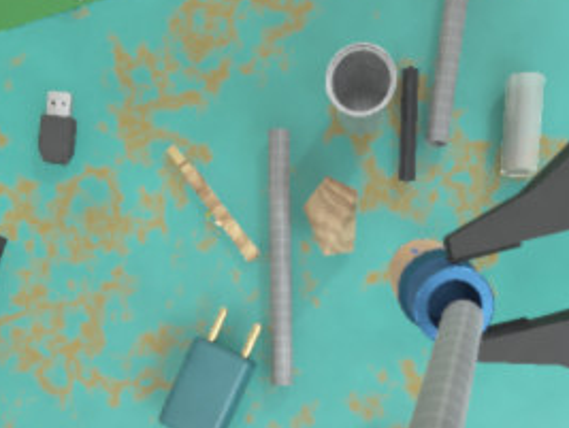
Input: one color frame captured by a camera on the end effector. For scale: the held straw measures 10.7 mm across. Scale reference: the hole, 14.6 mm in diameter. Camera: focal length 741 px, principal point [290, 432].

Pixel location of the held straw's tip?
[462, 319]

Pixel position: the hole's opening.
[454, 307]

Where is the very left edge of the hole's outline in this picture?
[426, 306]

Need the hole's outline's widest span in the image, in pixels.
57 px

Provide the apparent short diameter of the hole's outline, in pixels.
53 px

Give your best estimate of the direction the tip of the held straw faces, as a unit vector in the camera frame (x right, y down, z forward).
[0.28, -0.51, 0.82]

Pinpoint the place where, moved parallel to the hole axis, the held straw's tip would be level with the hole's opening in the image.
[461, 318]

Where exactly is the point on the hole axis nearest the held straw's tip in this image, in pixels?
[455, 308]

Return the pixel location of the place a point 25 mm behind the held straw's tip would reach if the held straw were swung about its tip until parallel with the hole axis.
[477, 336]

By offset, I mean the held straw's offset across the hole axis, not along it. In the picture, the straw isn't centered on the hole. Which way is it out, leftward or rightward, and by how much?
Rightward, 2.0 mm

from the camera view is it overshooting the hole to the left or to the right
to the right

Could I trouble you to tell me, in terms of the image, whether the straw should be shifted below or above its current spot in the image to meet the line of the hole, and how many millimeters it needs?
Above, 2.9 mm

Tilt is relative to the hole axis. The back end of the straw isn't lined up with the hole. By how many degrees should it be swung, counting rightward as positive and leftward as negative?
+12°

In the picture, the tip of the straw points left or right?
right

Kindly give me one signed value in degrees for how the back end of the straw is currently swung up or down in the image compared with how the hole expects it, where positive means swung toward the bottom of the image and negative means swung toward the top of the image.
+14°

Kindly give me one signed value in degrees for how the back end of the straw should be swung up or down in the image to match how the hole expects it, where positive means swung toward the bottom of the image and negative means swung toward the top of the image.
-14°
